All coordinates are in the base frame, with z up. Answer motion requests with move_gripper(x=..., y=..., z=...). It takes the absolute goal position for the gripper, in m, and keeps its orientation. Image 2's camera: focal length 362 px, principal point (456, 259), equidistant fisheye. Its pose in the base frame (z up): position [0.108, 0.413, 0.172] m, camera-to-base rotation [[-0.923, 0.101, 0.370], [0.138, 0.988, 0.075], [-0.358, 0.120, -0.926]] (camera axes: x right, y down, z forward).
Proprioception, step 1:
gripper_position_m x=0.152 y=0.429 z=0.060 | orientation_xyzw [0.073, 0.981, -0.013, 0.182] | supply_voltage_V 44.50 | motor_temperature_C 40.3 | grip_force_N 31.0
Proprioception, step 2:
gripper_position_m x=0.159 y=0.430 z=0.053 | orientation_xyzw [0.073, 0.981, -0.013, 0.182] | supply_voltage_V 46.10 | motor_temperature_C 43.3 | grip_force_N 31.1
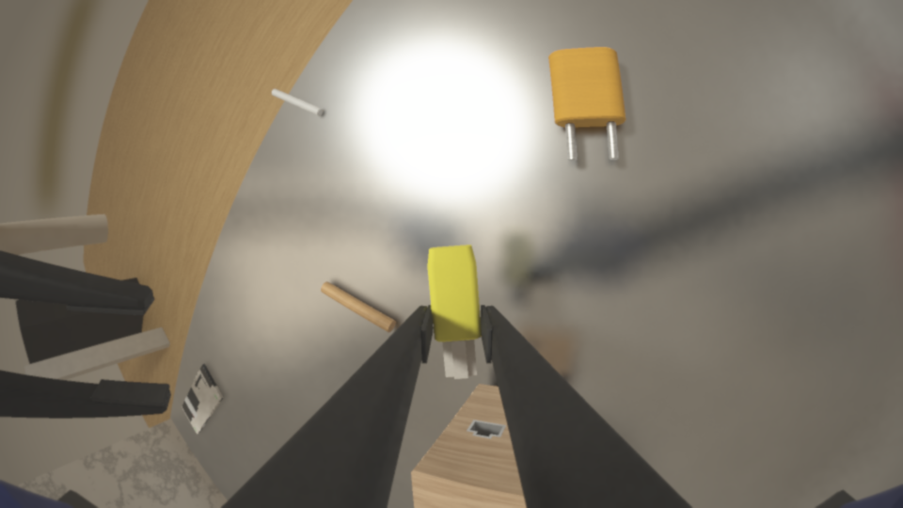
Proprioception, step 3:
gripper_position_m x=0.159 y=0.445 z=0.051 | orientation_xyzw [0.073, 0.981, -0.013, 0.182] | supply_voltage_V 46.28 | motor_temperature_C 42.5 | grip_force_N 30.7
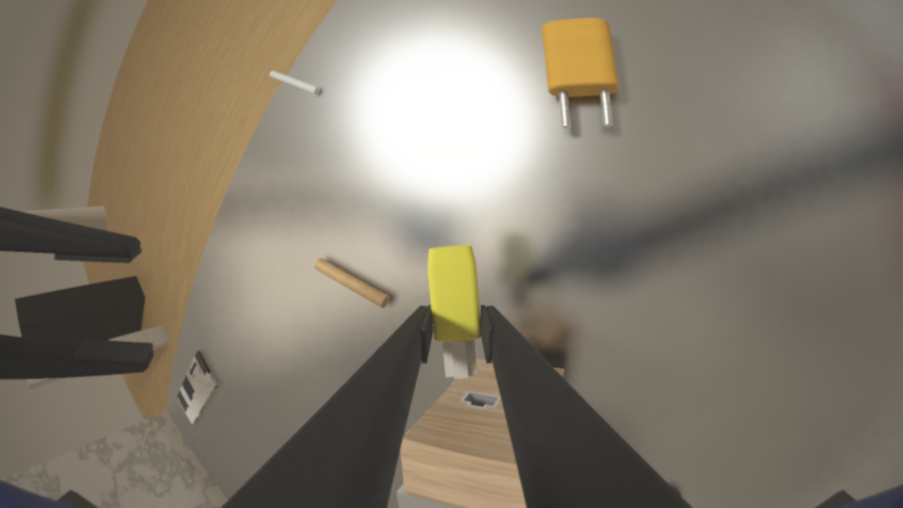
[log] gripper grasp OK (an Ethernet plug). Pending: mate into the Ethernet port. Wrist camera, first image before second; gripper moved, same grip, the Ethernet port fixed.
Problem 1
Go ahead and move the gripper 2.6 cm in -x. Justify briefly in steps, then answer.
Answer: Now at x=0.159 y=0.445 z=0.051
Move by x=-0.026 y=0.000 z=0.000
x: 0.159 - 0.026 = 0.133
y: 0.445 + 0.000 = 0.445
z: 0.051 + 0.000 = 0.051
=> move_gripper(x=0.133, y=0.445, z=0.051)
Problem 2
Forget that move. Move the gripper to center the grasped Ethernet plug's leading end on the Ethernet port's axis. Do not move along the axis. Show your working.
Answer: Now at x=0.159 y=0.445 z=0.051
Move by x=-0.007 y=0.001 z=-0.003
x: 0.159 - 0.007 = 0.152
y: 0.445 + 0.001 = 0.446
z: 0.051 - 0.003 = 0.048
=> move_gripper(x=0.152, y=0.446, z=0.048)
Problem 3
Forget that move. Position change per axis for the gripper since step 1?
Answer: x=0.007 y=0.016 z=-0.009
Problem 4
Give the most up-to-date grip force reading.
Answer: 30.7 N
